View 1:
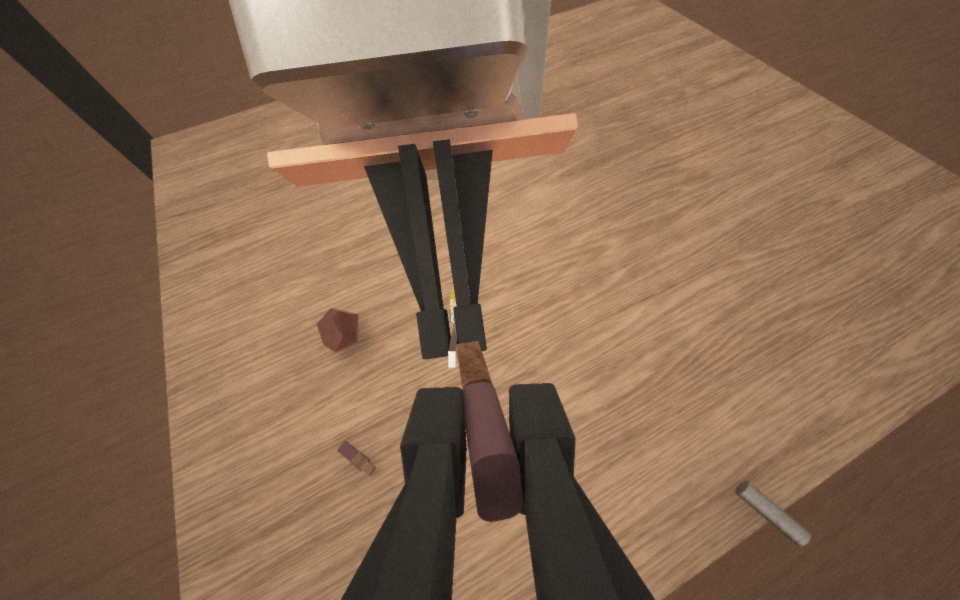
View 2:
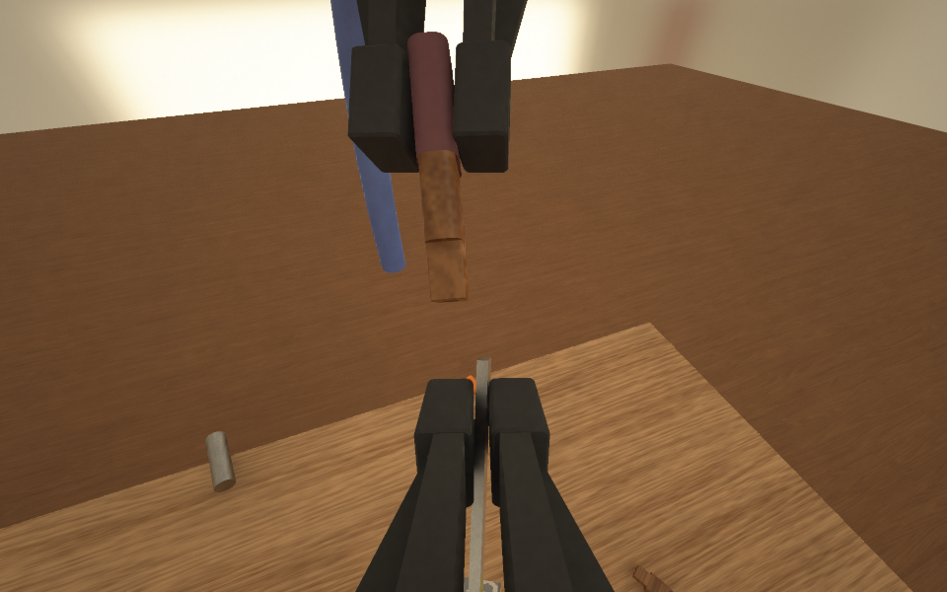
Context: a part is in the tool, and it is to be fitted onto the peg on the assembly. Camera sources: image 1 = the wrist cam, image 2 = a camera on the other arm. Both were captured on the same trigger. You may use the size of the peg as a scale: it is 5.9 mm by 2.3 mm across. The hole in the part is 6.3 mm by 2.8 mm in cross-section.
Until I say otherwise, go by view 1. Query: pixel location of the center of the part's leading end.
(469, 357)
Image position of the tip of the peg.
(451, 359)
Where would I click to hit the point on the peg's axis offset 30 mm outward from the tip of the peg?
(443, 413)
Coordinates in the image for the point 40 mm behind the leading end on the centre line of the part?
(490, 452)
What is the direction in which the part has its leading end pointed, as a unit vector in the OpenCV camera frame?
[-0.14, -0.29, 0.95]
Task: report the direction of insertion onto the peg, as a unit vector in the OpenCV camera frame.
[-0.02, -0.30, 0.95]
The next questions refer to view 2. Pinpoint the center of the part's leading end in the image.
(451, 301)
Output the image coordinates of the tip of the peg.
(484, 358)
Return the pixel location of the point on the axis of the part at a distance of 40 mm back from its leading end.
(434, 100)
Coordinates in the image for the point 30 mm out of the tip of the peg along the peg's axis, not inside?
(489, 216)
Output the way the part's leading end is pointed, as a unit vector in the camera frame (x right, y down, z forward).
[0.08, 1.00, -0.03]
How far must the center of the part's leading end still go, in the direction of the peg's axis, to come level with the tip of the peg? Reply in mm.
11.7 mm
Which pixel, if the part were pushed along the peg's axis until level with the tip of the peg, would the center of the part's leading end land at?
(449, 361)
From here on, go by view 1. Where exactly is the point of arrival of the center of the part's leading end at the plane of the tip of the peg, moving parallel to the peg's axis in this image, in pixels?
(470, 341)
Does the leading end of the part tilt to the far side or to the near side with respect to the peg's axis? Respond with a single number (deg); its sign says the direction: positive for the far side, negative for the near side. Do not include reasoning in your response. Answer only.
+1
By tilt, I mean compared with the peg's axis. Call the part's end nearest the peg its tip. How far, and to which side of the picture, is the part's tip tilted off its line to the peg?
7° to the left
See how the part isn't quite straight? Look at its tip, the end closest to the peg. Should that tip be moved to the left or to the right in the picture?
Right
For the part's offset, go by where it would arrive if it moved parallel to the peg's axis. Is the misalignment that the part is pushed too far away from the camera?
No
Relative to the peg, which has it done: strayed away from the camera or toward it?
toward
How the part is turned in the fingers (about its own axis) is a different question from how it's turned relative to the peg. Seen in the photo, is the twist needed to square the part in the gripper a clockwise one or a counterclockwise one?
It's a clockwise twist.
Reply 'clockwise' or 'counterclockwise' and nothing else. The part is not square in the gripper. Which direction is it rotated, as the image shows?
counterclockwise
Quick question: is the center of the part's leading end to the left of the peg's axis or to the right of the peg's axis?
right
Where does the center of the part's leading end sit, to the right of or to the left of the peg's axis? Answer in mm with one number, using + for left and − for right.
-5.3
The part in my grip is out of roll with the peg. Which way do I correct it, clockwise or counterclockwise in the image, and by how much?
Clockwise, by 7°.
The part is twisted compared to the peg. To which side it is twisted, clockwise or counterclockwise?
Counterclockwise
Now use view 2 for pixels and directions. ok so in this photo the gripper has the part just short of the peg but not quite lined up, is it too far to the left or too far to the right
too far to the left
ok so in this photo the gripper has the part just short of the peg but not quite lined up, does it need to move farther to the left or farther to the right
farther to the right
